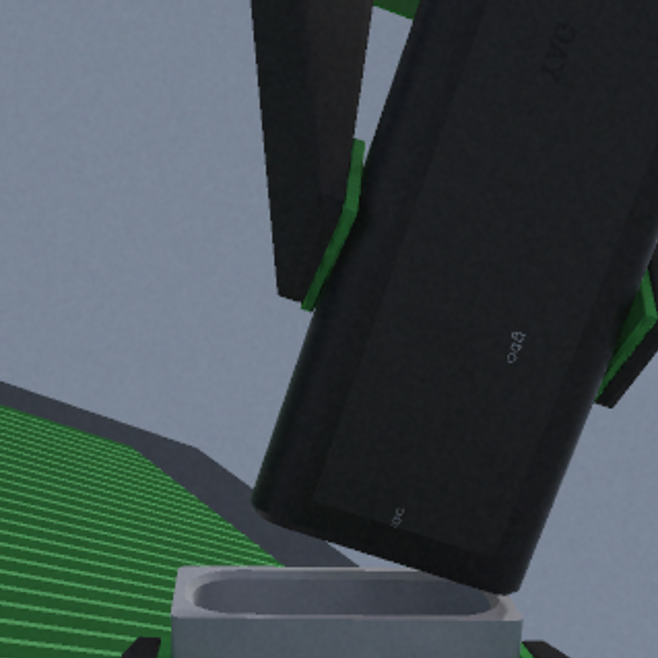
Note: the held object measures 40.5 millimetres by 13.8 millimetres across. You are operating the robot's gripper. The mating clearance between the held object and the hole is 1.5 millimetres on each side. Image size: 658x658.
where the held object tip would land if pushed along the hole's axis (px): [379, 598]
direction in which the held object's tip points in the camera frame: [-0.31, 0.93, 0.19]
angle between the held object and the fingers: 53.3 degrees
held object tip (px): [381, 551]
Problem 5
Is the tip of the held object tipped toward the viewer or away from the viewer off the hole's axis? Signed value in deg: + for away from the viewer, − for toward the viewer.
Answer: -7.5
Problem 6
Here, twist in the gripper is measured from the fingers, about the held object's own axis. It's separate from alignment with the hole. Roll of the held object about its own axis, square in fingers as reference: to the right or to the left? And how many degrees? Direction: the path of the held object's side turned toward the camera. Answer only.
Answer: 0.0 degrees
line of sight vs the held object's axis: 80.6 degrees
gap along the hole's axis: 7 mm
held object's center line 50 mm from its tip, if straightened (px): [398, 186]
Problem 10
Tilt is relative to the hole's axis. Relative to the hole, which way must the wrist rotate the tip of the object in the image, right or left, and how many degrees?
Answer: Right, 17.2 degrees
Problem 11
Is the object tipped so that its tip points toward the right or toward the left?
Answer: Its tip points toward the left.
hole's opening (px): [340, 591]
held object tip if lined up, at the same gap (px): [342, 545]
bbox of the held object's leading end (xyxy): [255, 508, 505, 595]
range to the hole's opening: 16.1 cm
